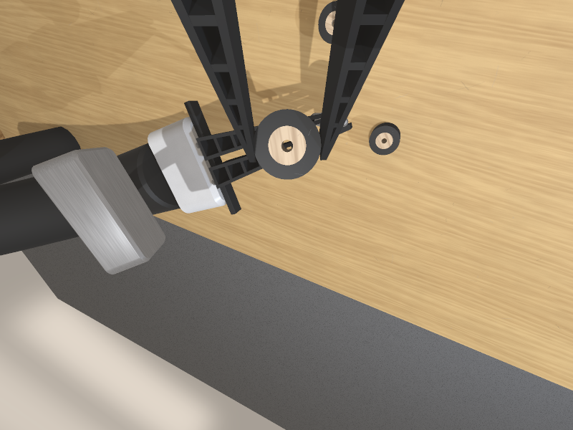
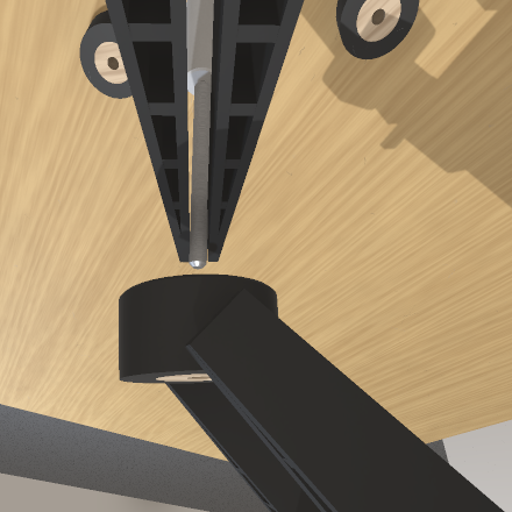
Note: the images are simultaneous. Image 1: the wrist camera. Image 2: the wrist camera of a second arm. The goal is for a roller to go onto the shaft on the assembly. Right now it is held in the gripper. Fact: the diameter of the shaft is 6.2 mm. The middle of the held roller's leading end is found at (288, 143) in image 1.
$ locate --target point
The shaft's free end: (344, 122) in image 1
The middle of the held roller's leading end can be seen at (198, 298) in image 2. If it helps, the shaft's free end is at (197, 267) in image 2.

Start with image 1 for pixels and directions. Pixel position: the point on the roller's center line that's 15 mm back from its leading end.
(287, 145)

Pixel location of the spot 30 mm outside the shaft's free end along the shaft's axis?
(357, 123)

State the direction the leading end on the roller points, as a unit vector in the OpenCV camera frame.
[0.02, -0.34, 0.94]

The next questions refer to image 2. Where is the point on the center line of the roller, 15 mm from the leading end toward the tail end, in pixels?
(200, 360)

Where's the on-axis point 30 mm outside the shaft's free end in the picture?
(195, 353)

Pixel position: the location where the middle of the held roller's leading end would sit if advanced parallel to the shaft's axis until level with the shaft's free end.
(200, 216)

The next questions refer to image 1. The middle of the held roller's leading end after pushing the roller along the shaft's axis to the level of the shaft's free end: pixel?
(287, 140)

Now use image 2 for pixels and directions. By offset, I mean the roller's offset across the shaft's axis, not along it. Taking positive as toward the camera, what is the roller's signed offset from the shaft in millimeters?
+41 mm

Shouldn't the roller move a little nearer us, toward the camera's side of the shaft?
No

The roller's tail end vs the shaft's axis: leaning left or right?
right

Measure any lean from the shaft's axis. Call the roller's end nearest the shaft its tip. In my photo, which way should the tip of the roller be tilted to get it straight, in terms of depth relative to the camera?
Toward the camera

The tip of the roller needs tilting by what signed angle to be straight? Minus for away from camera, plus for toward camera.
+3°

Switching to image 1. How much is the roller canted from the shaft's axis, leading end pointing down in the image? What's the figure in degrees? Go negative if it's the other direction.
+2

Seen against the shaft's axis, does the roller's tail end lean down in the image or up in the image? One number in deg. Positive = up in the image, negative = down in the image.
+2

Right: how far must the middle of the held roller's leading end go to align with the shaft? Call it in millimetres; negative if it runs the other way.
+39

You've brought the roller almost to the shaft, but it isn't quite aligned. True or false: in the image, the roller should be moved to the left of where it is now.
False
